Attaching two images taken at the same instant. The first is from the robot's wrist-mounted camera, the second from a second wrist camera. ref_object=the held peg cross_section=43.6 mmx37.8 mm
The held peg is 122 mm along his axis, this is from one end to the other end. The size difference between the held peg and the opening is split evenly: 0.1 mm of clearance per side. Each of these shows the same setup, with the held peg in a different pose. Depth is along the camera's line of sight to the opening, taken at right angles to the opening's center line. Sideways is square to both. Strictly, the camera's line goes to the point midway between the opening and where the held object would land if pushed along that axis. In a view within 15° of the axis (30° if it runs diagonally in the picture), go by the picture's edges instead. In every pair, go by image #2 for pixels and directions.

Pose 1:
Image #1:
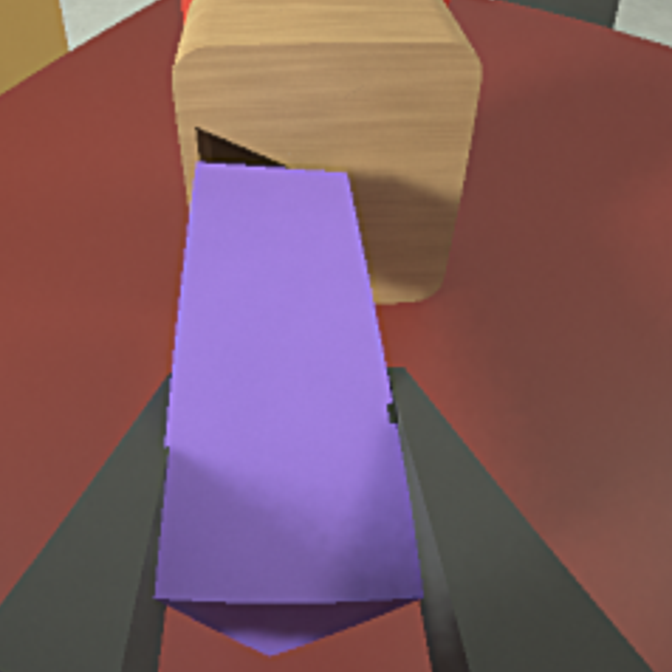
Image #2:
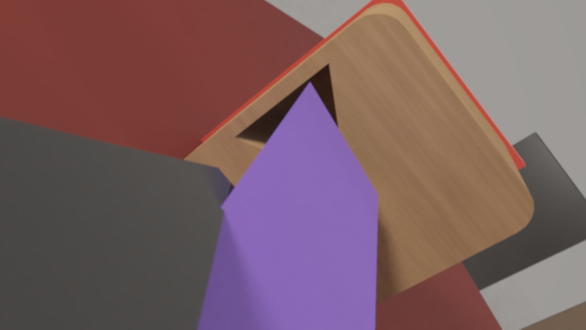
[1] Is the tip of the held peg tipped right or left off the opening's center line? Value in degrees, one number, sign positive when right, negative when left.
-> -2
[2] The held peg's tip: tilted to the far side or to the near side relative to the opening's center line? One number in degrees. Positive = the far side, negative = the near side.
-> 2
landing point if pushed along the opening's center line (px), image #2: (316, 146)
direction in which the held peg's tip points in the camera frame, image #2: [0.20, -0.31, 0.93]

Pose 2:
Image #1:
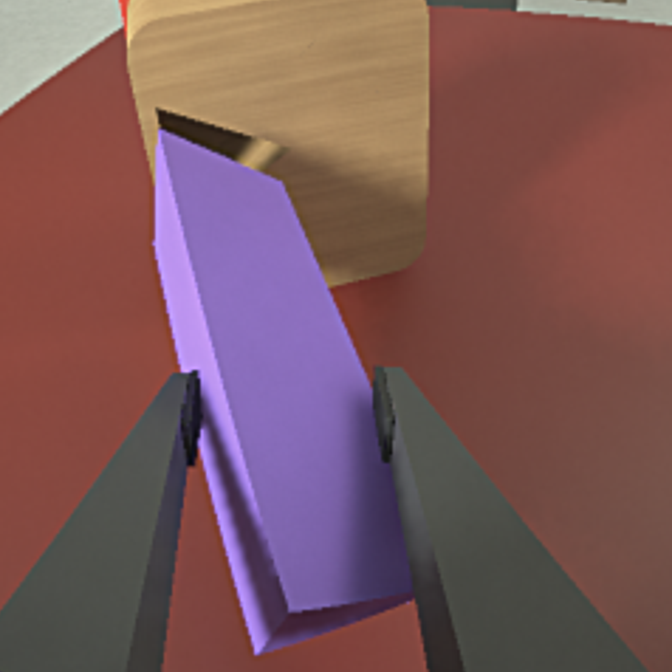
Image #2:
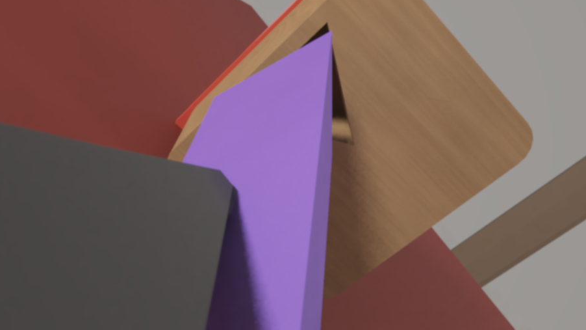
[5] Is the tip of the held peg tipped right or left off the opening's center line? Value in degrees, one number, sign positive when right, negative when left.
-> 6
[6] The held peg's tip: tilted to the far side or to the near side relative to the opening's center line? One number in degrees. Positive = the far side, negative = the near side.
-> -9
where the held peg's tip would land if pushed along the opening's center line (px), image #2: (292, 88)
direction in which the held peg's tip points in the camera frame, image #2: [0.13, -0.55, 0.82]

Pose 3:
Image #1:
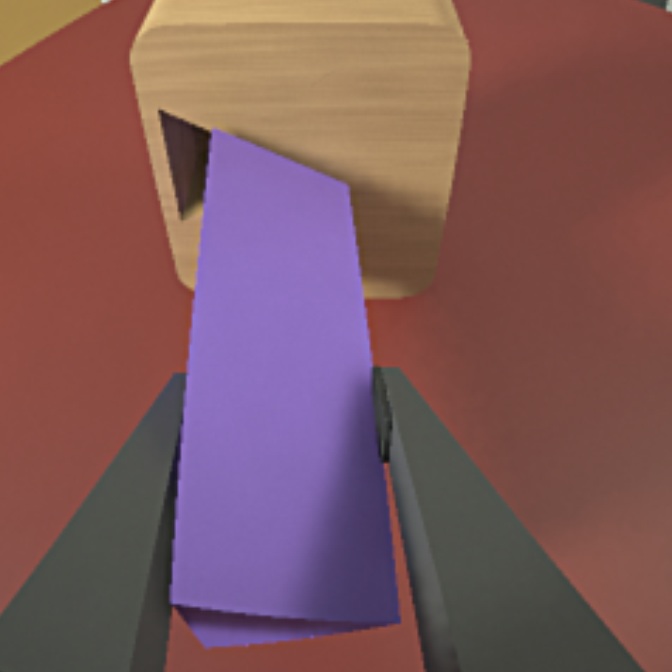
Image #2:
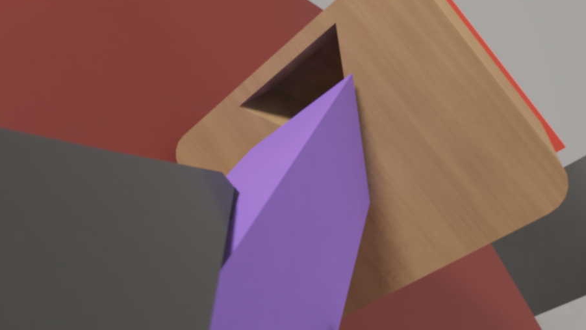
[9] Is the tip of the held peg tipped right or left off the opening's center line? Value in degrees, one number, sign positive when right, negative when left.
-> -4
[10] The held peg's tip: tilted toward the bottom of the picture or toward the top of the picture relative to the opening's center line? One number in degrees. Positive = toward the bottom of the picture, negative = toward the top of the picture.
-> -2
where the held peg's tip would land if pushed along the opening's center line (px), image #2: (324, 141)
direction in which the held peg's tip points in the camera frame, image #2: [0.28, -0.34, 0.90]

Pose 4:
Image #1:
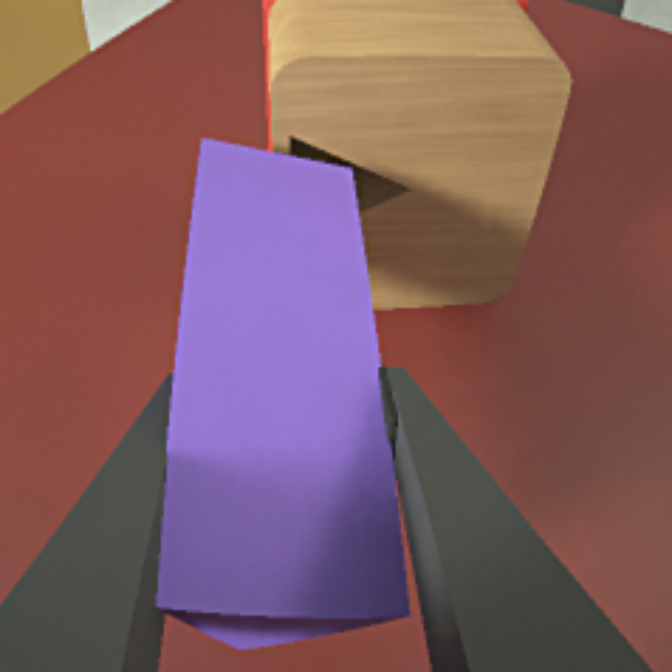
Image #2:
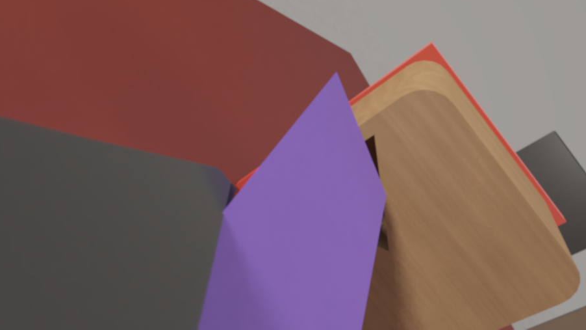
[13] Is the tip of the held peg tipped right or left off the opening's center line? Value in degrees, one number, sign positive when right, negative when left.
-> 1
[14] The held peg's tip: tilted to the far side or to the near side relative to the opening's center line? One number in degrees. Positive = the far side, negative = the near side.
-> 0
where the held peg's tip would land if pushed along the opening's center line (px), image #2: (329, 140)
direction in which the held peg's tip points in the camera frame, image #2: [0.28, -0.34, 0.90]

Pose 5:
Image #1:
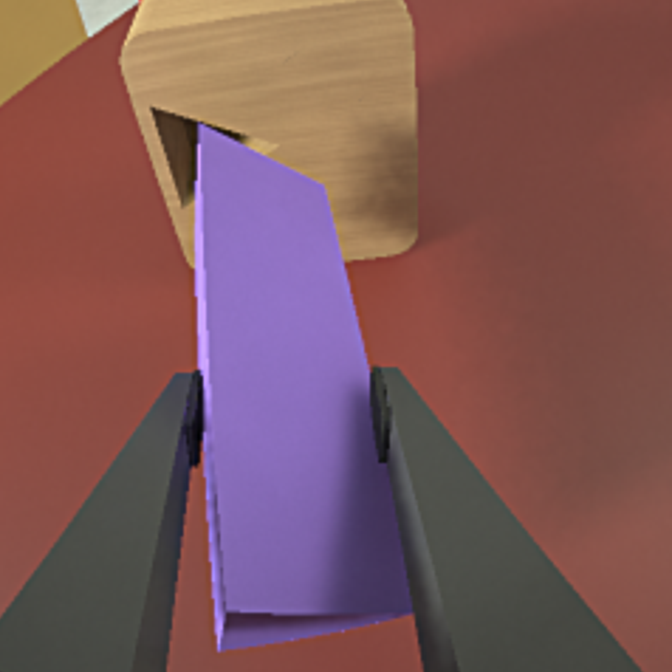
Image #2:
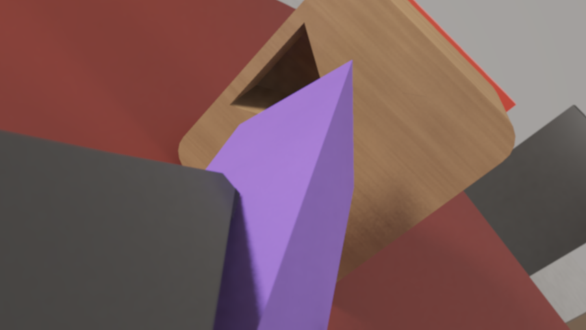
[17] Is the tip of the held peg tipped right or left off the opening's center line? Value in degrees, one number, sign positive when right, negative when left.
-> -3
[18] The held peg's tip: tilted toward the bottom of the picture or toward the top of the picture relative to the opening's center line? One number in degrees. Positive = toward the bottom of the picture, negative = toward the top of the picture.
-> -5
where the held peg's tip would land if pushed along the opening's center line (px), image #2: (328, 105)
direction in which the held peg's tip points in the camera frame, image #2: [0.23, -0.43, 0.87]

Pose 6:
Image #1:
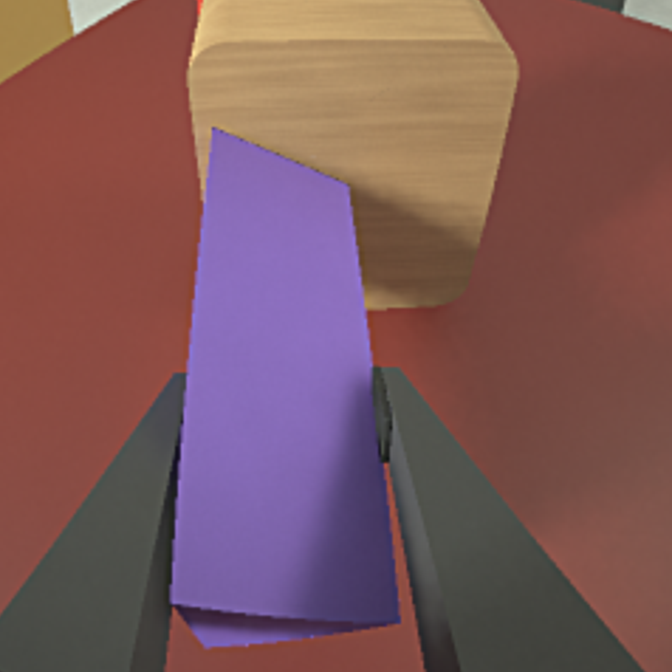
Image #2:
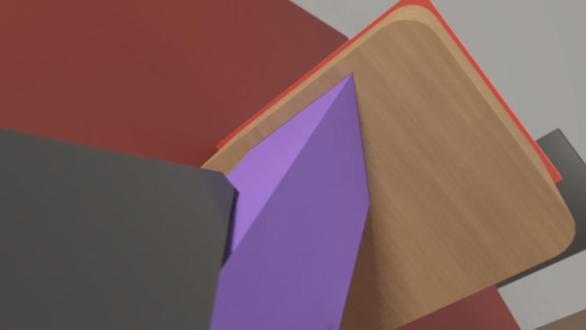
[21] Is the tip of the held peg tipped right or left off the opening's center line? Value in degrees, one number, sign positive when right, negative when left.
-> 0
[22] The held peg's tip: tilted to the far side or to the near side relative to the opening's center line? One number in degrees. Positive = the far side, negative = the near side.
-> 0
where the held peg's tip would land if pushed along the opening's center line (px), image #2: (323, 143)
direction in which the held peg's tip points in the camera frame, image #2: [0.28, -0.34, 0.90]
